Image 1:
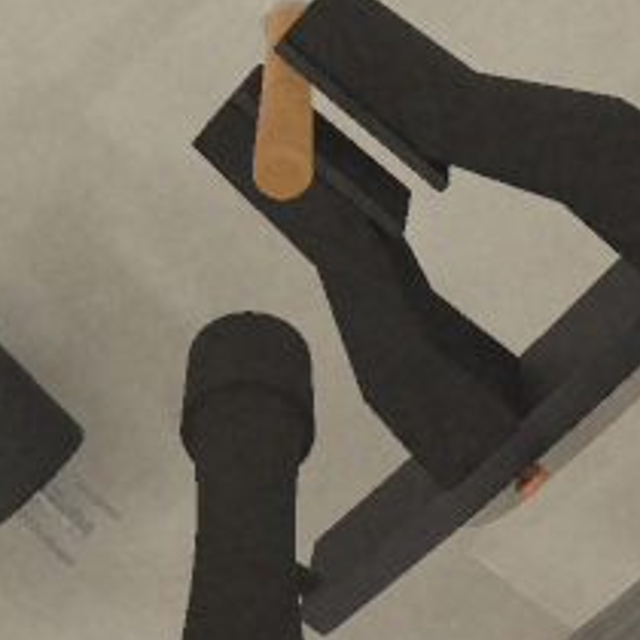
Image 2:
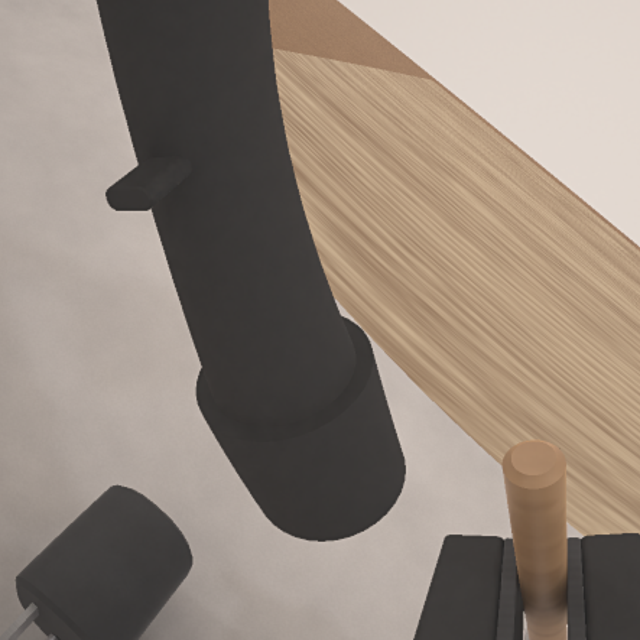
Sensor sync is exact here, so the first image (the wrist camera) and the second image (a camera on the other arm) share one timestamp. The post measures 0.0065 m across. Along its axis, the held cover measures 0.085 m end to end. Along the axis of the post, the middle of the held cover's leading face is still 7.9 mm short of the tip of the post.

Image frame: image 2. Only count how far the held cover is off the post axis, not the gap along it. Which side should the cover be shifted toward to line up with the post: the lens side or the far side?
the far side
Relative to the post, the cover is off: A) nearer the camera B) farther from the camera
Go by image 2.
A
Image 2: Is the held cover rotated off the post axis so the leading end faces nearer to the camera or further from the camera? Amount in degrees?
further, 2 degrees
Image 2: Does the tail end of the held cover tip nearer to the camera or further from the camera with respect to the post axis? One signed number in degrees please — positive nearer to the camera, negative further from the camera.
2
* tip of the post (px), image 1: (281, 176)
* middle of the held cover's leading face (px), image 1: (249, 361)
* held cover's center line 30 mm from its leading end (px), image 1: (245, 550)
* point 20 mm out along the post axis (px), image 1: (276, 266)
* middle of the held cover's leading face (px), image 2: (329, 475)
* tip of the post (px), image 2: (533, 457)
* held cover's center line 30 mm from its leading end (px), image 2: (208, 133)
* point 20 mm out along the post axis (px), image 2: (523, 298)
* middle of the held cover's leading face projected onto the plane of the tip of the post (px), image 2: (353, 524)
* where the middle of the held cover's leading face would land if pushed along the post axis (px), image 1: (253, 323)
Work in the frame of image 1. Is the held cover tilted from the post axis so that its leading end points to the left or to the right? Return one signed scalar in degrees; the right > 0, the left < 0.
-2
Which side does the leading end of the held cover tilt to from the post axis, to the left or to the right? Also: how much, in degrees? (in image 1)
left, 2 degrees
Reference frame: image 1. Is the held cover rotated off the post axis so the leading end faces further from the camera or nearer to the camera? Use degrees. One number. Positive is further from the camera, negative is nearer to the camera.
0
